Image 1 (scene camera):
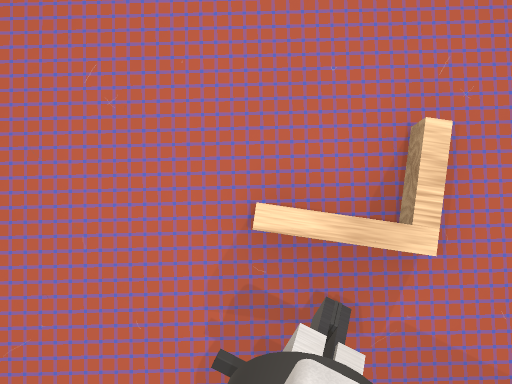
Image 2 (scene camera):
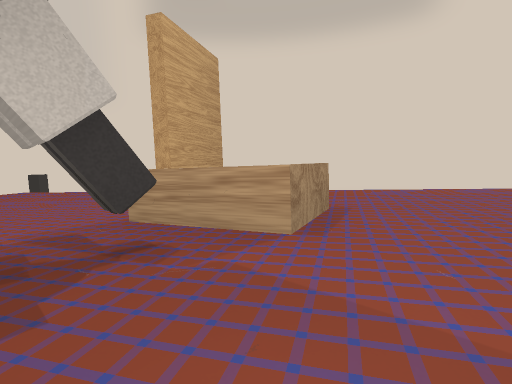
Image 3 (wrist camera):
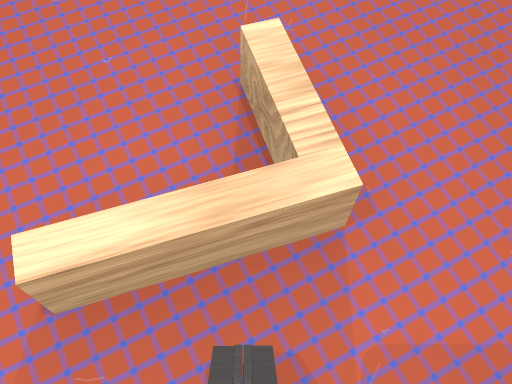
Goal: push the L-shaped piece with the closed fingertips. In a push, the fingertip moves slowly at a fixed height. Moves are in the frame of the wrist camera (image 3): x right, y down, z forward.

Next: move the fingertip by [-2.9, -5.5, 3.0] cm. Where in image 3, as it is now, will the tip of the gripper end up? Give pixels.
[160, 182]

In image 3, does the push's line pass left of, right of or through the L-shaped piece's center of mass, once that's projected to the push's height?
Left of it

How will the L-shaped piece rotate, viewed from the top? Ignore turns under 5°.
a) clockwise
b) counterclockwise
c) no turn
a

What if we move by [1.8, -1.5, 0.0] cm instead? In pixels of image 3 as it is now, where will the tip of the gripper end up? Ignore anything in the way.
[305, 322]

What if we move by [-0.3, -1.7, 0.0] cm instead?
[232, 317]

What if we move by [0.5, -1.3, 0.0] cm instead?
[258, 331]
